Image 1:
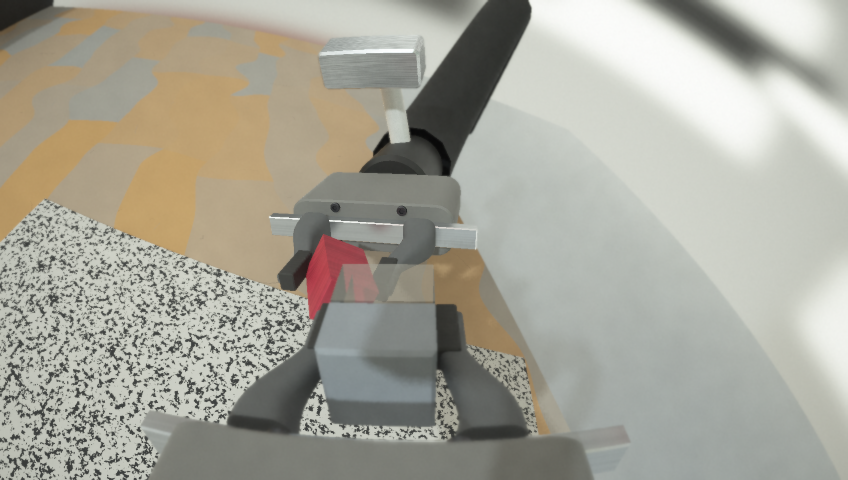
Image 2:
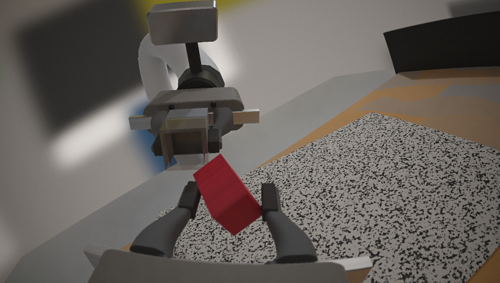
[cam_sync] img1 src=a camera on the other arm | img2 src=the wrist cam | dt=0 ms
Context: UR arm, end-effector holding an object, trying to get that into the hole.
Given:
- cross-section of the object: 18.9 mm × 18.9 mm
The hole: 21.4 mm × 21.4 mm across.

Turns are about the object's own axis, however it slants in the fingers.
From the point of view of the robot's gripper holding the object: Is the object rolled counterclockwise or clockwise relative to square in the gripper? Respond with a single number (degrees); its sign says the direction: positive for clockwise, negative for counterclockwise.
-30
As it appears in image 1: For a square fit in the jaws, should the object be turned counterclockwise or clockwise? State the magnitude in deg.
counterclockwise, 30 degrees
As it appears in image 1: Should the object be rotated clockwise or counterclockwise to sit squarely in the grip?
counterclockwise
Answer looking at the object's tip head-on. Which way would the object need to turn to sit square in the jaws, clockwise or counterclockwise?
counterclockwise
